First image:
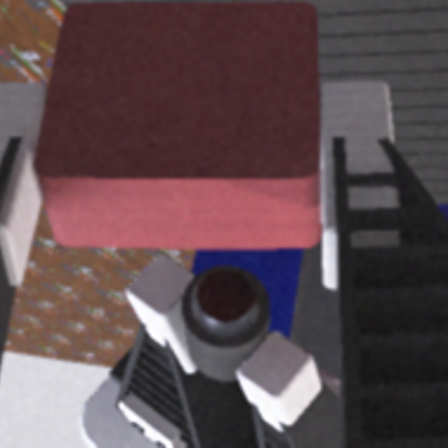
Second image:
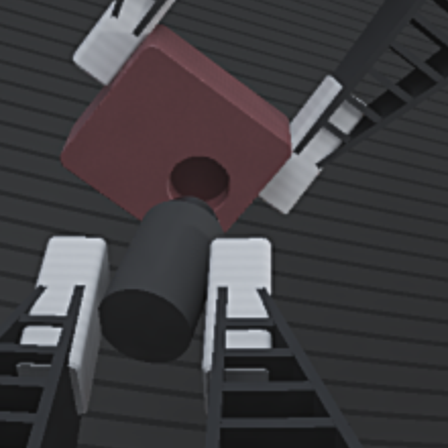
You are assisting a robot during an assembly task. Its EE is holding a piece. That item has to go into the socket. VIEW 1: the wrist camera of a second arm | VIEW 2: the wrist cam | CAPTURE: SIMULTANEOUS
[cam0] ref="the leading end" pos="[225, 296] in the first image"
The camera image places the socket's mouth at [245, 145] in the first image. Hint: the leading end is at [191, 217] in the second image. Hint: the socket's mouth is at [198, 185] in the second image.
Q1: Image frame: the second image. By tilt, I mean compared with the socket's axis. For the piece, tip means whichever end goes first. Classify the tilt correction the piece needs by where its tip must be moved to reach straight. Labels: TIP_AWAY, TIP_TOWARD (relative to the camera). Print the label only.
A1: TIP_AWAY
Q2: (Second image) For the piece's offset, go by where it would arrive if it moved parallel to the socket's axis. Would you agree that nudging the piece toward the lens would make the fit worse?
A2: Yes
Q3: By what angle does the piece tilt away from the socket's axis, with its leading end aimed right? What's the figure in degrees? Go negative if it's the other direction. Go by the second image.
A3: +11
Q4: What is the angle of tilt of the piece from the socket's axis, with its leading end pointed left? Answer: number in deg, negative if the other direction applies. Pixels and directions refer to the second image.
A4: -11
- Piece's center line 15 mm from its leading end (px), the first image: [226, 321]
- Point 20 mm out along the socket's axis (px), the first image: [252, 223]
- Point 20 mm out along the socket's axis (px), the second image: [194, 228]
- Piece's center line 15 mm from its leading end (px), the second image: [168, 269]
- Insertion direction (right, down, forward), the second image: [-0.04, -0.24, 0.97]
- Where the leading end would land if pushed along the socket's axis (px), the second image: [198, 149]
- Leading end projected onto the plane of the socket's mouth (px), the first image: [209, 179]
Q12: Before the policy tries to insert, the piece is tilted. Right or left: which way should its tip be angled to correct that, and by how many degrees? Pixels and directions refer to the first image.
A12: Left, 2 degrees
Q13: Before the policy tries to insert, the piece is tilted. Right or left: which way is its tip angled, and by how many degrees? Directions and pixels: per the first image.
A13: Right, 2 degrees
